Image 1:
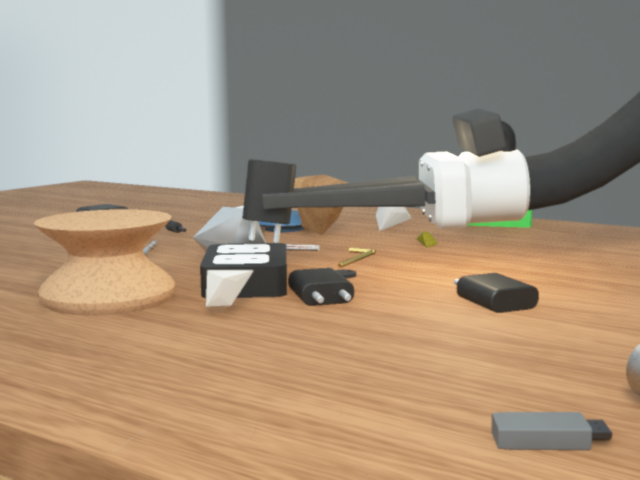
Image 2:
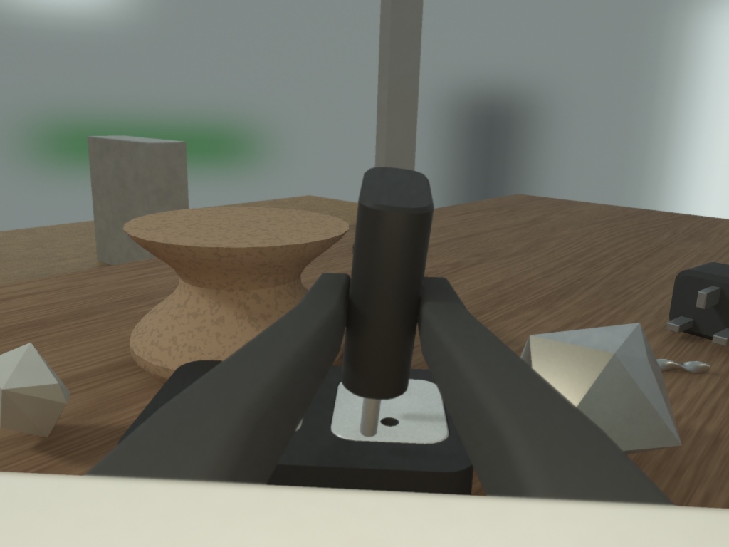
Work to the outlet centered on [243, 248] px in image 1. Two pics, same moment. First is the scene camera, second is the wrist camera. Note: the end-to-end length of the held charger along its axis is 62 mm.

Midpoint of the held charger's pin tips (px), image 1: (263,241)
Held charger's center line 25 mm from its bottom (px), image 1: (267,209)
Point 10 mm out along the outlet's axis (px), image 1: (243,235)
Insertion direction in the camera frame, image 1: [0.01, 0.98, 0.18]
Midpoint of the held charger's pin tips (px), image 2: (369,411)
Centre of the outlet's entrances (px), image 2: (389,406)
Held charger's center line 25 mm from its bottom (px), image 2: (379,328)
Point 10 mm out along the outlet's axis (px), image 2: (391,374)
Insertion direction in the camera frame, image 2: [-0.03, 0.97, 0.26]
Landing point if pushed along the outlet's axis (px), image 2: (368,432)
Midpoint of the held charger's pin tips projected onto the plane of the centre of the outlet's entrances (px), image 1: (264,249)

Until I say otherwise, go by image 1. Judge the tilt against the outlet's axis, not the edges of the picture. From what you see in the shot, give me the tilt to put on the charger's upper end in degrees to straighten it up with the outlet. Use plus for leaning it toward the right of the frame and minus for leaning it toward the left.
-8°

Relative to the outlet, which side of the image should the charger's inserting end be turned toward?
Right

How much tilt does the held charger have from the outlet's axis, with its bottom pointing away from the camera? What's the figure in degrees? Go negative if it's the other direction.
-4

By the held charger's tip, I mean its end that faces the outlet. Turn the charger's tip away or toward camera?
away

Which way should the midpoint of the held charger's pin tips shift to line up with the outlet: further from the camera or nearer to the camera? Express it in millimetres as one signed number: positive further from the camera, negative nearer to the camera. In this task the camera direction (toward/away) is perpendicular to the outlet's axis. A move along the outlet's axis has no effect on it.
6.2

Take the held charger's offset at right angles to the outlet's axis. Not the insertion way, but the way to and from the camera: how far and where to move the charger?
6.2 mm farther from the camera
